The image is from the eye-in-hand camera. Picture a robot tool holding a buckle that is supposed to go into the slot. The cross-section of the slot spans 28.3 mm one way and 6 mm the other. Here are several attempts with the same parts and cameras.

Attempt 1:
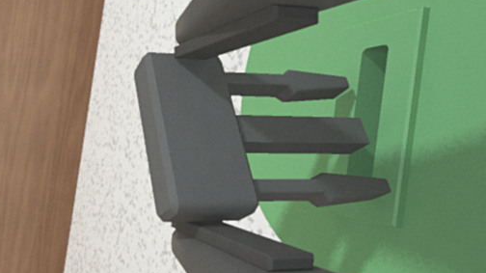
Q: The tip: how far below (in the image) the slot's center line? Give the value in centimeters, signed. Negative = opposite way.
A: 0.37

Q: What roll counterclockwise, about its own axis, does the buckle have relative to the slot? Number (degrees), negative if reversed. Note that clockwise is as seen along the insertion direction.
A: 26.4

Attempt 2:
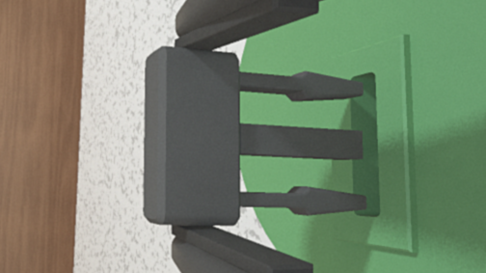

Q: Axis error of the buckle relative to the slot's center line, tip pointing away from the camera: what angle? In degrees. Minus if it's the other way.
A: 0.0

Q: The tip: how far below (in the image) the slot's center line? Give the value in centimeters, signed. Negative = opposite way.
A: 0.04

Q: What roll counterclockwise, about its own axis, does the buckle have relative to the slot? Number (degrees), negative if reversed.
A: 0.0

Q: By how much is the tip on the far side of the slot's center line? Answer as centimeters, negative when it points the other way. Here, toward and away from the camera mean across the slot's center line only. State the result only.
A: -0.01

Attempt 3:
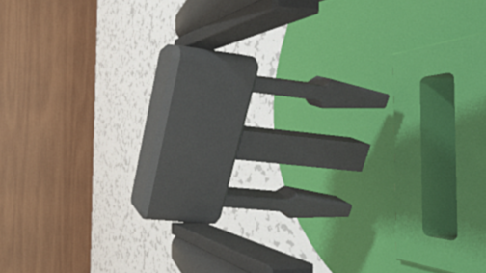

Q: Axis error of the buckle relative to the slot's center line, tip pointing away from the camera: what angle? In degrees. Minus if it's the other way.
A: -0.6

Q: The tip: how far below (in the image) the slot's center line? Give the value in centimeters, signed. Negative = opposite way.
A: -0.02

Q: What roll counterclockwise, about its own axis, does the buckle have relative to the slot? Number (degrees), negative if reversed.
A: -18.2

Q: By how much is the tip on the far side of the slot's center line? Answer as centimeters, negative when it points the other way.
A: 1.08

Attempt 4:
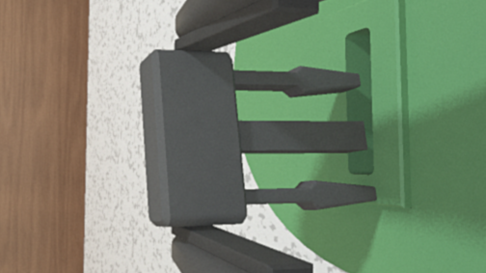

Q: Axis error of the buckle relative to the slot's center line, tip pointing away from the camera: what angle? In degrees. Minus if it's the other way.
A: 0.1

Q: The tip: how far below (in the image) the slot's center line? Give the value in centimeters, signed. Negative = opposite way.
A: 0.69

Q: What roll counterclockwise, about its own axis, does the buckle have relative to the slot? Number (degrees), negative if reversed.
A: 6.9

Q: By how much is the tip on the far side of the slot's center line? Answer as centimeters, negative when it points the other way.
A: -0.05

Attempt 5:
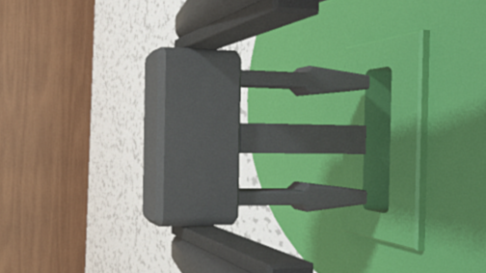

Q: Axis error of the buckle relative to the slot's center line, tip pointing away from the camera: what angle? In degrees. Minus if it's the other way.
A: 0.0

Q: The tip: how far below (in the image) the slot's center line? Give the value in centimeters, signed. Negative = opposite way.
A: 0.00

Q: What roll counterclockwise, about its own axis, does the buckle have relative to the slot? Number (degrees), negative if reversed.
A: 0.0

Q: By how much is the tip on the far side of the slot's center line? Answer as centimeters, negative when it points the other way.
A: 0.00
